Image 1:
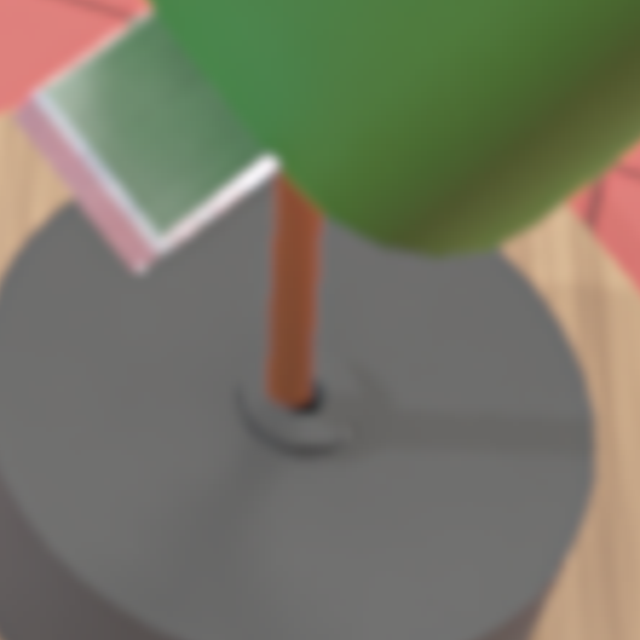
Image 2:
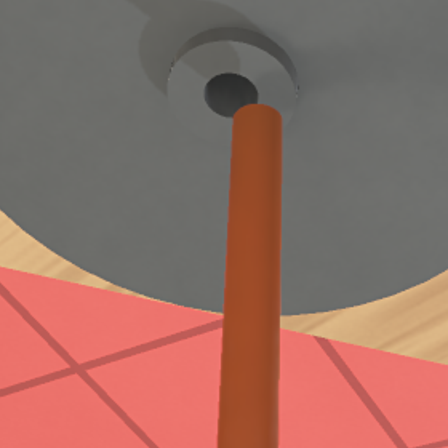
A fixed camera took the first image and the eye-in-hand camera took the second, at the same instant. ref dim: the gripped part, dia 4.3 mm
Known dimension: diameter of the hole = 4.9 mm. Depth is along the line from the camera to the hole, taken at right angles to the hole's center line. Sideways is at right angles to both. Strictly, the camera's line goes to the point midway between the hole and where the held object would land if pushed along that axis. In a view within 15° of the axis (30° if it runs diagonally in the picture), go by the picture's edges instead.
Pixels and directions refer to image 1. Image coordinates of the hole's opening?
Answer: [302, 394]
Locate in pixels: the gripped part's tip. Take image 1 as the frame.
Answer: [288, 388]
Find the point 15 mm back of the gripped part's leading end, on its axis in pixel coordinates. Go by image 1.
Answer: [294, 287]
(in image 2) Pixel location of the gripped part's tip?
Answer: [257, 121]
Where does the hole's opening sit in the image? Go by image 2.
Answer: [231, 95]
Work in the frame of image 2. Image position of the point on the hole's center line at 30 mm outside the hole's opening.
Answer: [178, 353]
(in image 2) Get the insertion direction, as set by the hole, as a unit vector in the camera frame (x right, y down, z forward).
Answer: [0.11, -0.69, 0.72]
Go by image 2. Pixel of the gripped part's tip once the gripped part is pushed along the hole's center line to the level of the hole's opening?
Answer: [261, 99]
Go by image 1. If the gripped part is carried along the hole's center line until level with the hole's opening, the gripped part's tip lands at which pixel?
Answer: [281, 408]
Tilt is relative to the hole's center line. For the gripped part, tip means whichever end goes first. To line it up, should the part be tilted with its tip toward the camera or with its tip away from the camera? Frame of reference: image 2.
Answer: Tilt it 8° with its tip away from the camera.
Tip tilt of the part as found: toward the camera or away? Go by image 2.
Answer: As found, the tip is tilted 8° toward the camera.
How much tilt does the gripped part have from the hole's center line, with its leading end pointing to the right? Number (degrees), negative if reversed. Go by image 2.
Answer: -6
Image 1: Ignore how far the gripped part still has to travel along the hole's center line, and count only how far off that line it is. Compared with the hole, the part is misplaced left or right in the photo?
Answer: Left
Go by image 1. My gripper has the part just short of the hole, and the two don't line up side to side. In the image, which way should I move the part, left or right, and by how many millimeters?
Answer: Right, 1.3 mm
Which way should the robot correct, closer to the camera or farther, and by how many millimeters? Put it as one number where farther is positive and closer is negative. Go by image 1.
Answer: +2.3 mm
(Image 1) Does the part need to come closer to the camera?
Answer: No.
